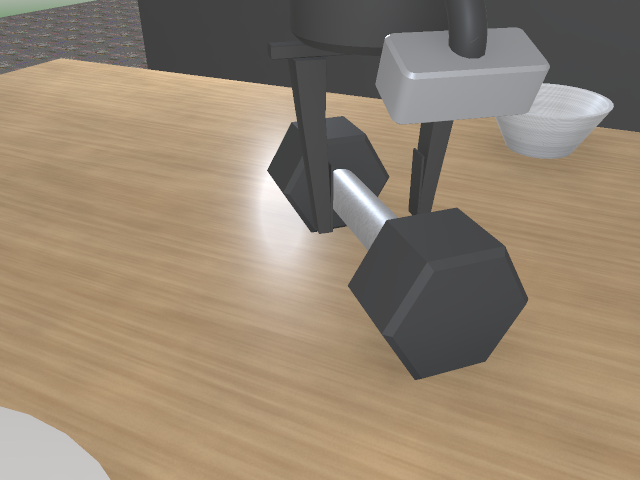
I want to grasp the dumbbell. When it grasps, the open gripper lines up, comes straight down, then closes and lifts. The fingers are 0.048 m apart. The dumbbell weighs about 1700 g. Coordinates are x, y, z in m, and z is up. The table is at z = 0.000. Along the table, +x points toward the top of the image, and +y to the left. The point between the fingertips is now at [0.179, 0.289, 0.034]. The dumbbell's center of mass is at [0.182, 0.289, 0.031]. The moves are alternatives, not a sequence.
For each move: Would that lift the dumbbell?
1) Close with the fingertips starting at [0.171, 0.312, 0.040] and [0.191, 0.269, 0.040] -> No
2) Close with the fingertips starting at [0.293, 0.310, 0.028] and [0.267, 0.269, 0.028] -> No
